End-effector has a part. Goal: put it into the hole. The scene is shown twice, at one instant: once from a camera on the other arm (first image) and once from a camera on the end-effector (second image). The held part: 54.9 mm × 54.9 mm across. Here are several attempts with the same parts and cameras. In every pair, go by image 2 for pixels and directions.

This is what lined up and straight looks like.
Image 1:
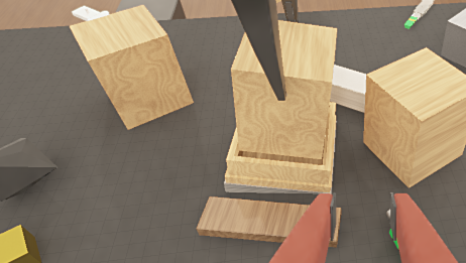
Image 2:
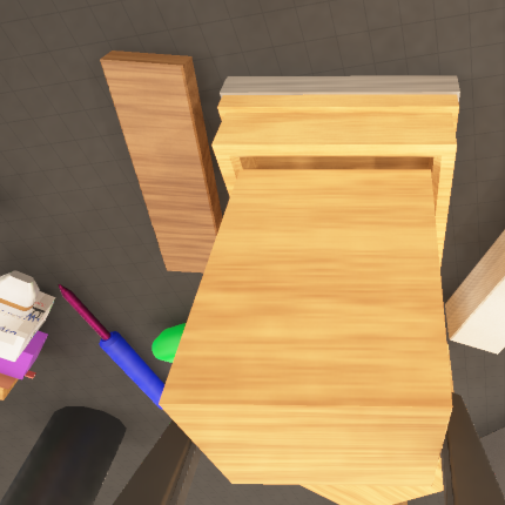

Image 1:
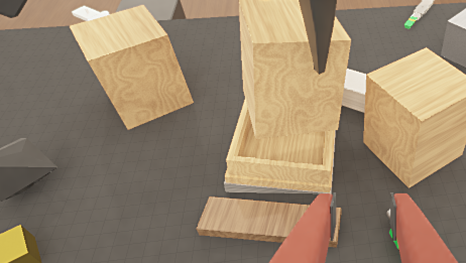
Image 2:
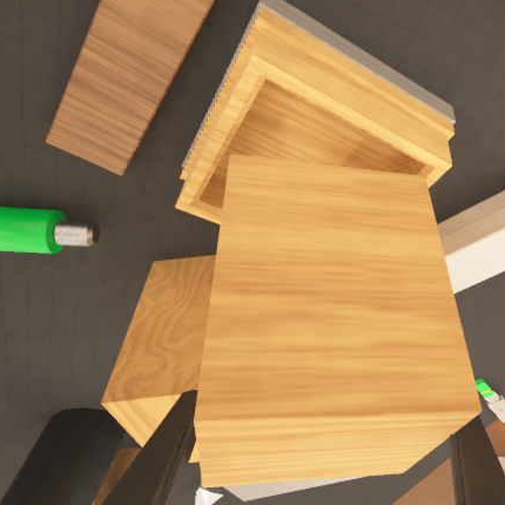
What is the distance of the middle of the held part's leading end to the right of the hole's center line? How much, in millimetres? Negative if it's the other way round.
+4.4
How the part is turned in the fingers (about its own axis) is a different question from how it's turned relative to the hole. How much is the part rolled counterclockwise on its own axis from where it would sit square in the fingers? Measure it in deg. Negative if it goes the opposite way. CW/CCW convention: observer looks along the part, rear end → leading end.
-16
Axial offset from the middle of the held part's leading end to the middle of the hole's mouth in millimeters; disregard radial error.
14.3 mm

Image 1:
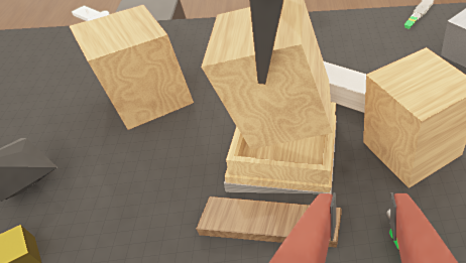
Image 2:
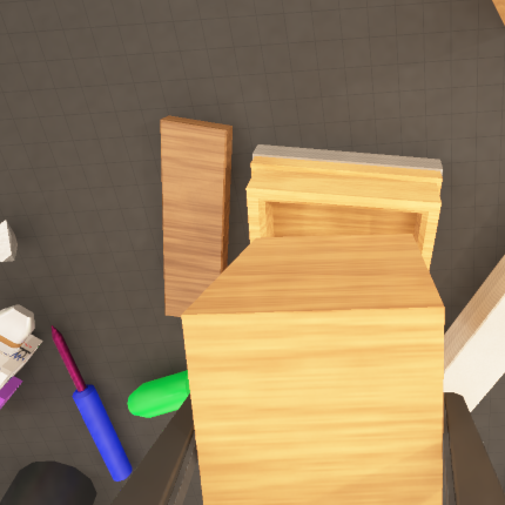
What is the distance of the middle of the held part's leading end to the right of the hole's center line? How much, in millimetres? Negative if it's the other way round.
+0.4
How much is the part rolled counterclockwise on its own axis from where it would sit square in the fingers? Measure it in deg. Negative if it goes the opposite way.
+1
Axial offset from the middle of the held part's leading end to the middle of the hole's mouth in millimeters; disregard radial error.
16.1 mm

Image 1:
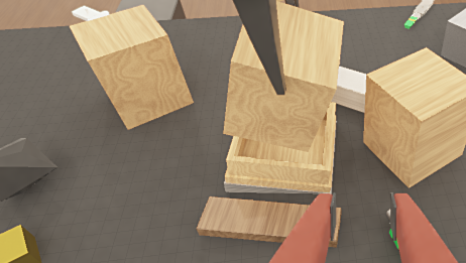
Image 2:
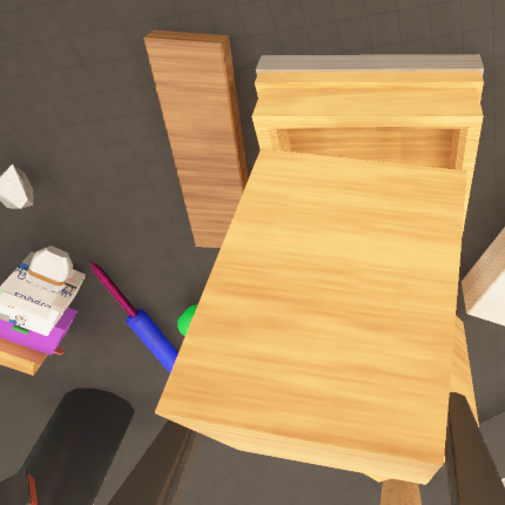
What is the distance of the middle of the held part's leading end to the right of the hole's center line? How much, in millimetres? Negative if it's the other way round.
-0.8
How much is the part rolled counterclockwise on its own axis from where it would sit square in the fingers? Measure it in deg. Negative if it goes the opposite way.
+1
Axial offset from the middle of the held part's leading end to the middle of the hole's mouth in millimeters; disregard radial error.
16.9 mm

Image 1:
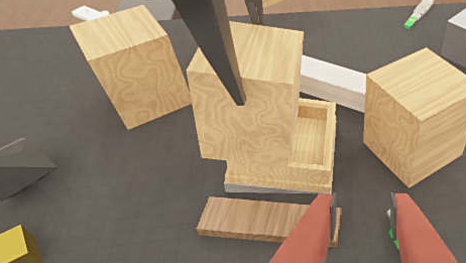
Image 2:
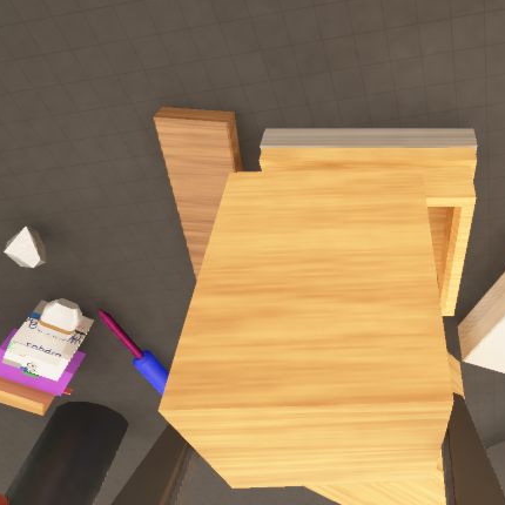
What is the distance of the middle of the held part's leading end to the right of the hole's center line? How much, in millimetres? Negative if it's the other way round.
-12.9
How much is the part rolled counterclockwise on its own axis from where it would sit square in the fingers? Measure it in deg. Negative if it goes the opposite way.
0
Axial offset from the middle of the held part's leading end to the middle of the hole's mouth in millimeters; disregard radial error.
3.0 mm
